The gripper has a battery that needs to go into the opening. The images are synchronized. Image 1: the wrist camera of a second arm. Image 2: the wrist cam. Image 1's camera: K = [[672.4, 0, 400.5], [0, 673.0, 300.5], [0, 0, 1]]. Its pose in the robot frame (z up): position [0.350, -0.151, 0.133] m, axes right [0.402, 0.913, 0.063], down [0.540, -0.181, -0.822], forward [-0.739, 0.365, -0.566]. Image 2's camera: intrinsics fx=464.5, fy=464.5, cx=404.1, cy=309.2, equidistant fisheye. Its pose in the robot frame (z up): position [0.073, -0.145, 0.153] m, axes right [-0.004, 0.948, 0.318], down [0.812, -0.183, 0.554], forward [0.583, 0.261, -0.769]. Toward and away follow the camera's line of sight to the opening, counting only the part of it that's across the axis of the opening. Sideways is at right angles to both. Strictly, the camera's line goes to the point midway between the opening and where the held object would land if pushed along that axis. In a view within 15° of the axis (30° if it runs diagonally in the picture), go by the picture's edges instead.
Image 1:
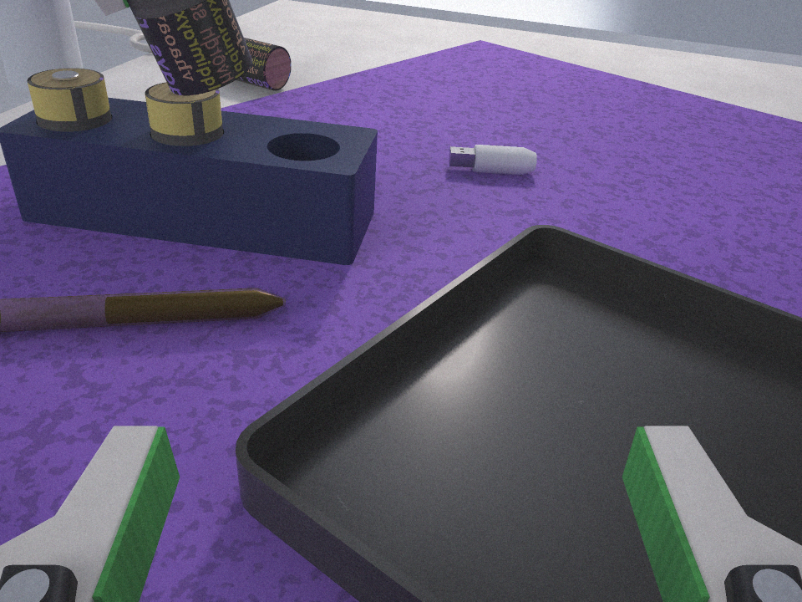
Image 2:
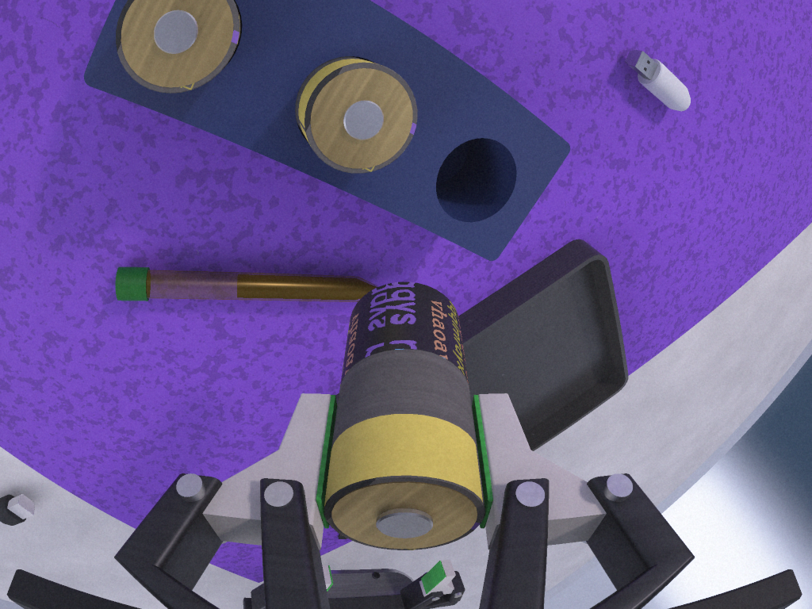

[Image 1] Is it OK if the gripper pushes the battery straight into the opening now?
Not yet. Tilt the battery's back end 18 degrees right and 5 degrees to the far side, pivoting on its tip. Move the battery 2.86 cm right and 2.80 cm to the far side. Then push it straight in.
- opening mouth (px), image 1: x=303, y=146
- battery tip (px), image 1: x=211, y=74
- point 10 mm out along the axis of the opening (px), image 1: x=303, y=120
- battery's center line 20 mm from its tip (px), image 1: x=182, y=8
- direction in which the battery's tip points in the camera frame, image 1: [0.23, 0.71, 0.66]
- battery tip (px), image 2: x=404, y=327
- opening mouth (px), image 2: x=477, y=181
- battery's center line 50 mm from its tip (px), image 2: x=404, y=520
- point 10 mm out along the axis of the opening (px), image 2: x=493, y=193
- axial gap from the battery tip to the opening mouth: 3.42 cm
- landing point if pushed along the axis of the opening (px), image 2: x=367, y=259
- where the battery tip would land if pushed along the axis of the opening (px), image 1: x=221, y=179
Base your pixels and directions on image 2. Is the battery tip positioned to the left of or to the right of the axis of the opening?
left
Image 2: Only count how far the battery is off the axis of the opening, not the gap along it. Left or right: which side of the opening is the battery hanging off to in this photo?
left
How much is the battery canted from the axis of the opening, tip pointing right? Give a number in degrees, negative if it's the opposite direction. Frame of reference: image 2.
15
